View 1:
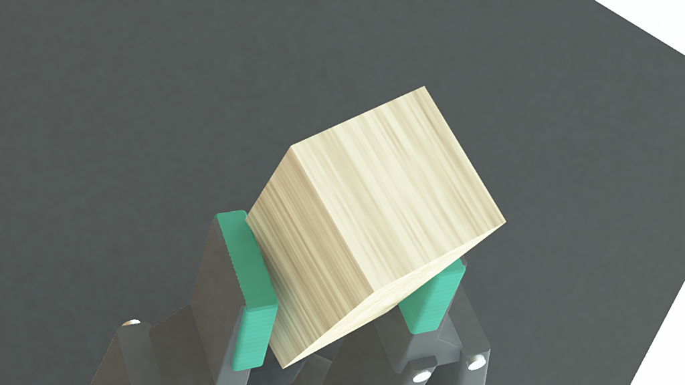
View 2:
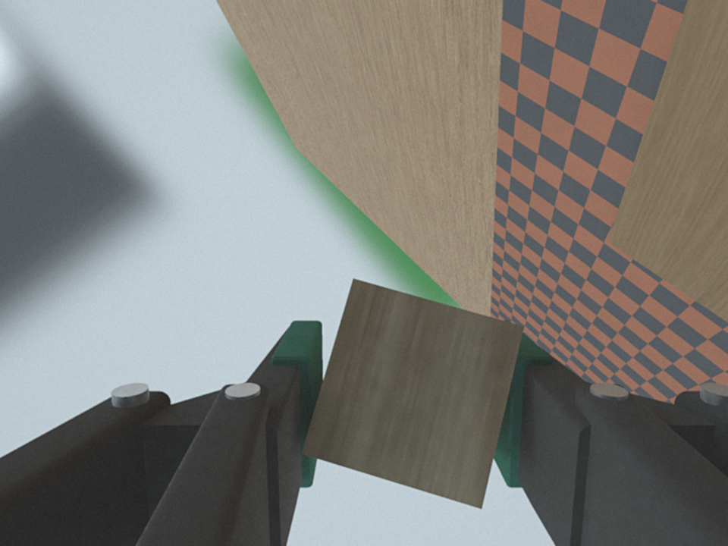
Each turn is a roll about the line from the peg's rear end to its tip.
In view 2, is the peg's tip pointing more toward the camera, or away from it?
Away
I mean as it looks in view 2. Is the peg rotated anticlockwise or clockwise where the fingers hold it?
Clockwise
